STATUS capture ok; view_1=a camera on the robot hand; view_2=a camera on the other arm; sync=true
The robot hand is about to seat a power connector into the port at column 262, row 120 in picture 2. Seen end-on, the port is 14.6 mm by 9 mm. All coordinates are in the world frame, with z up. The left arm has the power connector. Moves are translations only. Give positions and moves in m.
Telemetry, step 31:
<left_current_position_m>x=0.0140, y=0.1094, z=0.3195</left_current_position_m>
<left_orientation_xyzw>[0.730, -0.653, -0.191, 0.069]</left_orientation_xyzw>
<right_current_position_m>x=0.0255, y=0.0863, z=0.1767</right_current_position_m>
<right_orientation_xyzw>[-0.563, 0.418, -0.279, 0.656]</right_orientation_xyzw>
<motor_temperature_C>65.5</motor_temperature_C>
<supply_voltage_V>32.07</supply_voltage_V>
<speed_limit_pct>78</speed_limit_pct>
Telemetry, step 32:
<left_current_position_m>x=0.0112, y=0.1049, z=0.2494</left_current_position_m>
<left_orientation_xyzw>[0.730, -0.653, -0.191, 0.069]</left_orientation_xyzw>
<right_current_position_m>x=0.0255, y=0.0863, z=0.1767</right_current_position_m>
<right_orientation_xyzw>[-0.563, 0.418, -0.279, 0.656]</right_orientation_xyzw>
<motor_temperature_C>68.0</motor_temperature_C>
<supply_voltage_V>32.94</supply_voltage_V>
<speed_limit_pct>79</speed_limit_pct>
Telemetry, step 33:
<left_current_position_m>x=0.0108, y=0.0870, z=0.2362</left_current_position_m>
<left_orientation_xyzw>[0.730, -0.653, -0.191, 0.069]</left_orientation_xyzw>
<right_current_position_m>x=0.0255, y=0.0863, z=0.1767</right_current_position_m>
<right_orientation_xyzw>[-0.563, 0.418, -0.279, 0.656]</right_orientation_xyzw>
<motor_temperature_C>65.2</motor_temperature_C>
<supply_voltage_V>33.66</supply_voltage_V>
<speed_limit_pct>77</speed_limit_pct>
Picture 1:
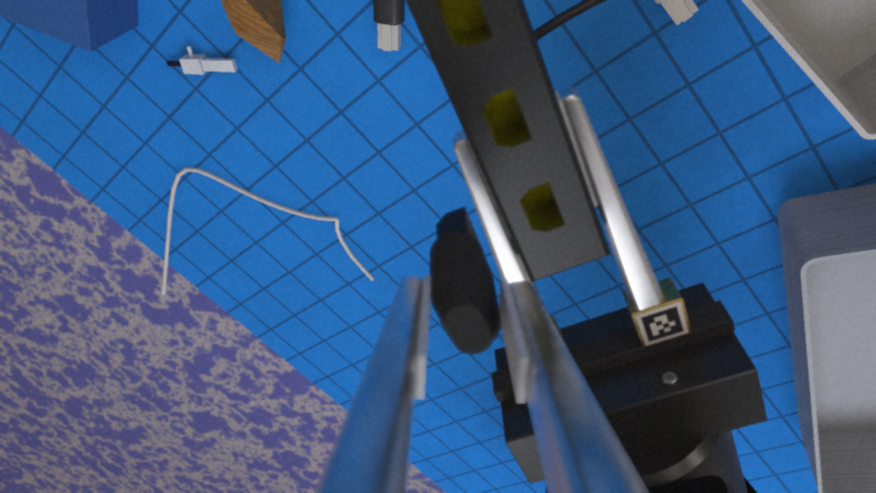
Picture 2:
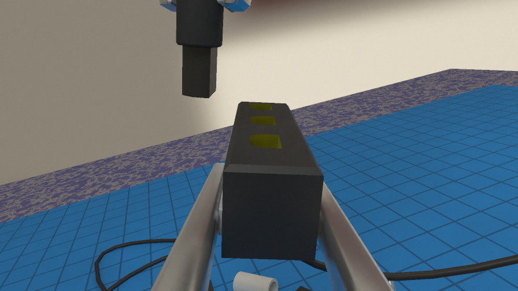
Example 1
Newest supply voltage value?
33.66 V

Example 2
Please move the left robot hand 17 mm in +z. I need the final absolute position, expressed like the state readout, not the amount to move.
x=0.0108, y=0.0870, z=0.2532

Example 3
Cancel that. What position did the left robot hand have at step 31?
x=0.0140, y=0.1094, z=0.3195

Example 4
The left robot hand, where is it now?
x=0.0108, y=0.0870, z=0.2362
